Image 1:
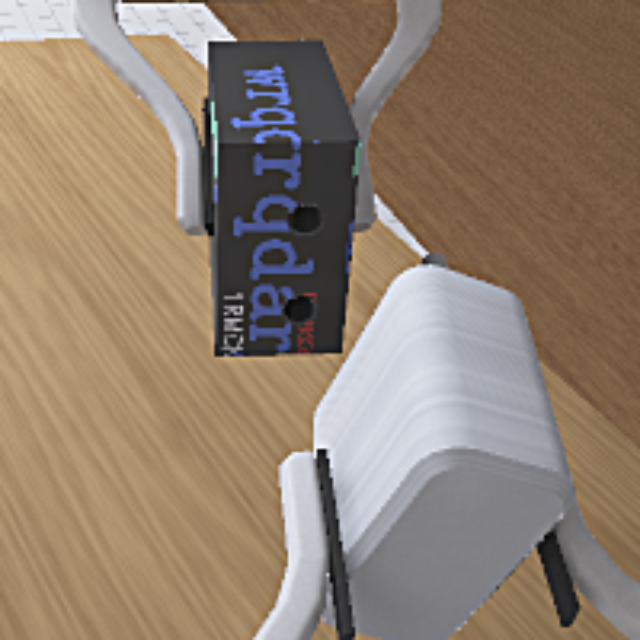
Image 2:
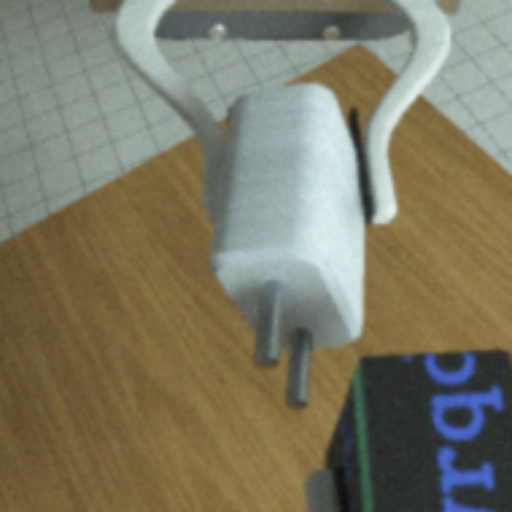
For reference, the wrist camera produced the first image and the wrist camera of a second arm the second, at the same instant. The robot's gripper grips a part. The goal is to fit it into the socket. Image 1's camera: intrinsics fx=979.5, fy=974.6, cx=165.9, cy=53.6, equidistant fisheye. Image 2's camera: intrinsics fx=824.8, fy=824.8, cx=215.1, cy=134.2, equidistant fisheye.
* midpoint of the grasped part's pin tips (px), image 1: (407, 304)
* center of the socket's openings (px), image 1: (303, 266)
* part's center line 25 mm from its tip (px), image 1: (420, 399)
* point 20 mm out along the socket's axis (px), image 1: (317, 337)
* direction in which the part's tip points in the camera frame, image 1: [0.13, -0.36, 0.92]
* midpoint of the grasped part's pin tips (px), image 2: (281, 387)
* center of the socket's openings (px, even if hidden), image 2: (386, 411)
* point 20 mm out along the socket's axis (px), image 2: (375, 311)
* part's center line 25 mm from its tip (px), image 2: (291, 269)
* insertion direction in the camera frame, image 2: [0.00, 0.75, -0.66]
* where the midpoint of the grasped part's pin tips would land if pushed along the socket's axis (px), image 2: (283, 422)
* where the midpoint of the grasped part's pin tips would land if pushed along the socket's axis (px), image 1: (400, 281)

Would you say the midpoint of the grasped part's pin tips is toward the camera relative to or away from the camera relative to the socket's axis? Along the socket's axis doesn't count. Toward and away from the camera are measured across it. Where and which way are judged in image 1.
away

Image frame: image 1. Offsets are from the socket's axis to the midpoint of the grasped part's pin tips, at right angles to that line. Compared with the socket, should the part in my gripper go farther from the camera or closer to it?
It should go closer to the camera.

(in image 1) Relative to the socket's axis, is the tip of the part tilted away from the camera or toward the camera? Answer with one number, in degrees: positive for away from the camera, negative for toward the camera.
+3

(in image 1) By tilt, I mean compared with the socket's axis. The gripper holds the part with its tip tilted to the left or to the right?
The tip is tilted to the right.

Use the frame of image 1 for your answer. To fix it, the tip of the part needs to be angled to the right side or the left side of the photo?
It needs to be angled to the left side.

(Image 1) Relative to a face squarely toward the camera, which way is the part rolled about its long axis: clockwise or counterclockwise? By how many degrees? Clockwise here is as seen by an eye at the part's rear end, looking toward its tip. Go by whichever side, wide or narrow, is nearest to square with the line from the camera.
clockwise, 33°

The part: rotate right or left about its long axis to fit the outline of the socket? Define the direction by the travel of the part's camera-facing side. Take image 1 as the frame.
left

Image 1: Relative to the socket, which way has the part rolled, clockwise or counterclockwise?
clockwise

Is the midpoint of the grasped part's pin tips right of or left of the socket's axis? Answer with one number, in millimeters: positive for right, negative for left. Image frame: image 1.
+15.7

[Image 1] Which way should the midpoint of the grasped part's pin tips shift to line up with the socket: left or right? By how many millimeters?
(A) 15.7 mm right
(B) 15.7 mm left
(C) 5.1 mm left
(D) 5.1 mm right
B

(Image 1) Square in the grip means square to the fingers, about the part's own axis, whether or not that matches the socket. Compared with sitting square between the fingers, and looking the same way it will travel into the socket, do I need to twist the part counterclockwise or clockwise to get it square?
counterclockwise

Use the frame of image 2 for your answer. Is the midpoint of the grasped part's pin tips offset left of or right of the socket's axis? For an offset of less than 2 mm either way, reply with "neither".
left

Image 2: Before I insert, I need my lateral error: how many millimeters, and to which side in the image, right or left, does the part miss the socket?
18.0 mm, left
